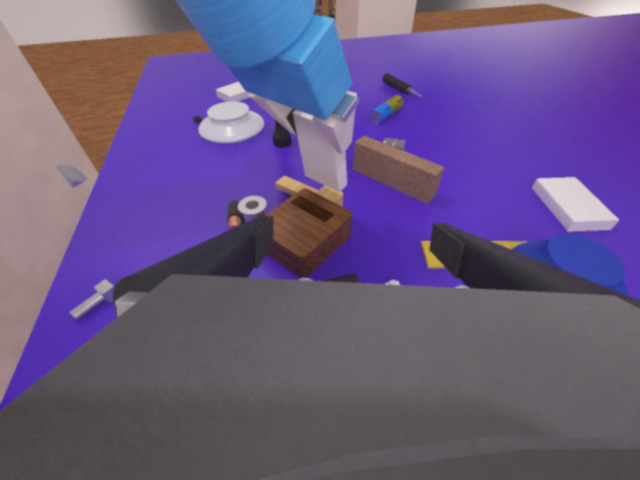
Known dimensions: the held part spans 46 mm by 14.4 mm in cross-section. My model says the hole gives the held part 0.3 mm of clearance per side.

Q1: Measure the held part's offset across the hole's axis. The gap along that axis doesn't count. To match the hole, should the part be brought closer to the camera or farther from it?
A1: Closer
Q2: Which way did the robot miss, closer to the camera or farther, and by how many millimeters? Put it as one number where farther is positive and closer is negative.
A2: +32.6 mm
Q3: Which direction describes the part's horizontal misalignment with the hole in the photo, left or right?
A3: Right
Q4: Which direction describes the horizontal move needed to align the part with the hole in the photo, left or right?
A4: Left
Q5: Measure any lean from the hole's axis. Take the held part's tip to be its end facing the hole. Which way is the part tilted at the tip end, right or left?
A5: Right
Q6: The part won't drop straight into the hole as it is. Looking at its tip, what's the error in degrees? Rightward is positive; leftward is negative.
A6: +6°
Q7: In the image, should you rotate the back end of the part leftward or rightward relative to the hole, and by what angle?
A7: Rightward, 6°
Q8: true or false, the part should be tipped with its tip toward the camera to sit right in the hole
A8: true
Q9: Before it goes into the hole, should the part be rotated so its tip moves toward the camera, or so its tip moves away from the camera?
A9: It should be rotated so its tip moves toward the camera.
